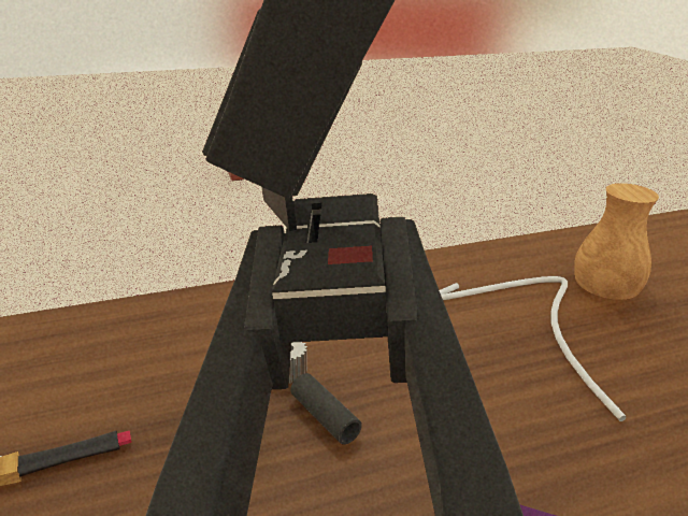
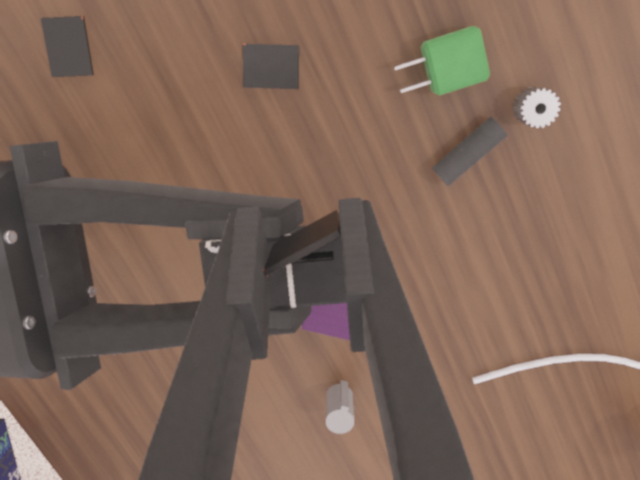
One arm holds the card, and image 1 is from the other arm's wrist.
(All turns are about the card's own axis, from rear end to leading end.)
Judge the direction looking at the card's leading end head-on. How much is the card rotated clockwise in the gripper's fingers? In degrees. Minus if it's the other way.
+24

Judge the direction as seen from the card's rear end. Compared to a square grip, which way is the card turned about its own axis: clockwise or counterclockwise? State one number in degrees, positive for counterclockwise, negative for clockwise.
+24

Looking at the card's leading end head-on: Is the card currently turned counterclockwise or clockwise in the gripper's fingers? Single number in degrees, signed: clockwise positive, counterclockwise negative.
+24
